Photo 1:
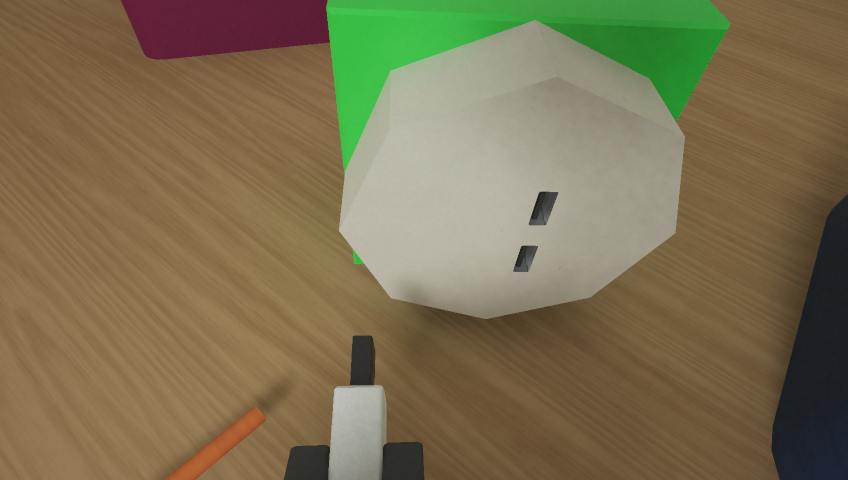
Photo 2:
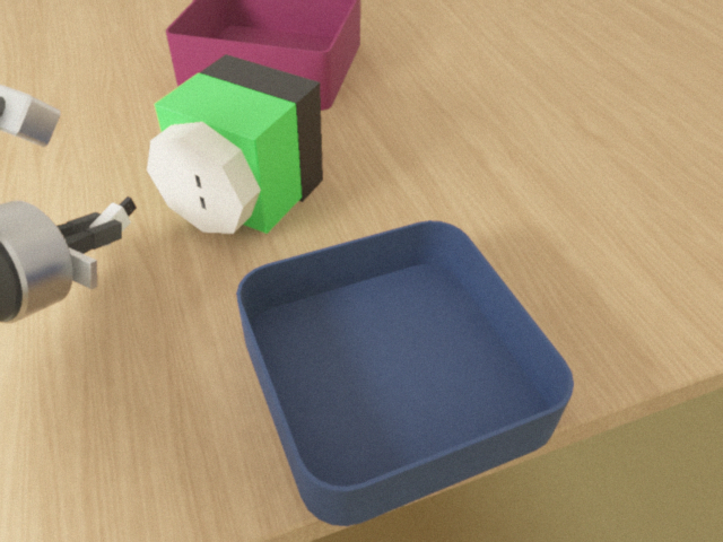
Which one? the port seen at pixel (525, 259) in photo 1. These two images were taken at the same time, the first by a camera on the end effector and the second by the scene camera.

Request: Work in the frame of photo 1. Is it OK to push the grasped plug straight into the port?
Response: Not yet. Swing the grasped plug's back end 9° toward the camera, pivoting on its leading end. Move the grasped plug 43.7 mm right and 9.5 mm away from the camera. Then push it straight in.
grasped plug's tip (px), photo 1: (364, 343)
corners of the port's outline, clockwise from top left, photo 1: (521, 245), (538, 245), (528, 271), (512, 271)
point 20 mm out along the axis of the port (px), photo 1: (538, 319)
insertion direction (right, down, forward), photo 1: [-0.04, -0.77, 0.63]
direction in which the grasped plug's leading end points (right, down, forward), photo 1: [-0.03, -0.86, 0.51]
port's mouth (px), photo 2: (202, 202)
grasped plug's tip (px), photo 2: (132, 201)
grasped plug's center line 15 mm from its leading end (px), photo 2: (119, 215)
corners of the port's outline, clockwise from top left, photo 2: (198, 195), (204, 197), (206, 210), (201, 208)
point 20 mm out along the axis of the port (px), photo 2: (186, 217)
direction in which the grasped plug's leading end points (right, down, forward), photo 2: [0.47, -0.73, 0.50]
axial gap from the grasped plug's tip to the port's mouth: 28.1 mm
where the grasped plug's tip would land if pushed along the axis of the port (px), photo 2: (157, 181)
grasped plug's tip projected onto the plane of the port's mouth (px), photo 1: (369, 251)
